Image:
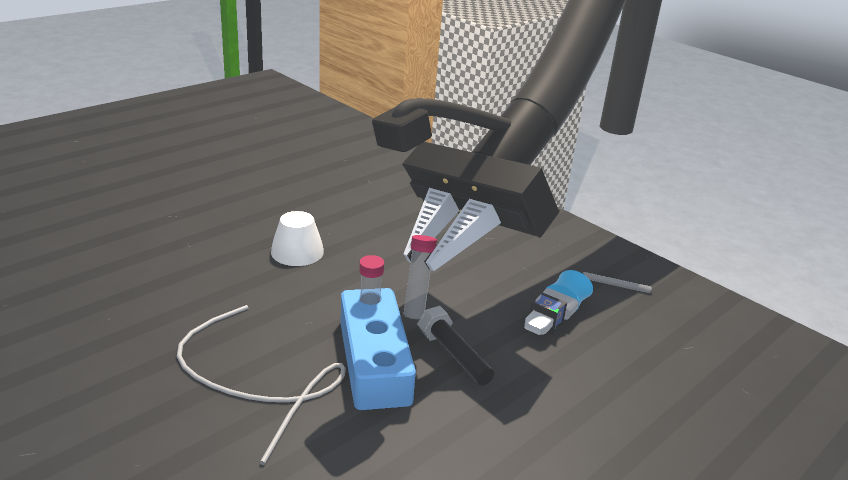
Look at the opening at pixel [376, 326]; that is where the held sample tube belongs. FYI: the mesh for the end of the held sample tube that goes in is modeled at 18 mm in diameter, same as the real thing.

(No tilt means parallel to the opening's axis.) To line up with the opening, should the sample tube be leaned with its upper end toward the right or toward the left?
Its upper end should be leaned toward the left.
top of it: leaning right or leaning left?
right
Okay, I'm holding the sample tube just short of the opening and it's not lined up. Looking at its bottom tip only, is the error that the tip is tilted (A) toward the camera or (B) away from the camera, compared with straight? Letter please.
A
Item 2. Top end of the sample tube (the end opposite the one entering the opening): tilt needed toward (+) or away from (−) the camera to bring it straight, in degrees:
18°
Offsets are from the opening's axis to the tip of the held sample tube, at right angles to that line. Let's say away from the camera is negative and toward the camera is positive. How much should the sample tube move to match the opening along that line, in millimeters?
+12 mm
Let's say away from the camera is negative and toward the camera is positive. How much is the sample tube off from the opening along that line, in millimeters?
-12 mm
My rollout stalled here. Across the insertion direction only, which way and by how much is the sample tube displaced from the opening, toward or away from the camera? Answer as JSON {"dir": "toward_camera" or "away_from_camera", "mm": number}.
{"dir": "away_from_camera", "mm": 12}
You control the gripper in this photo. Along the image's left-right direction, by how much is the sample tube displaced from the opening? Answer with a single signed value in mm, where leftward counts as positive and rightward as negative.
-31 mm
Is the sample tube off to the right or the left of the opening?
It's off to the right.
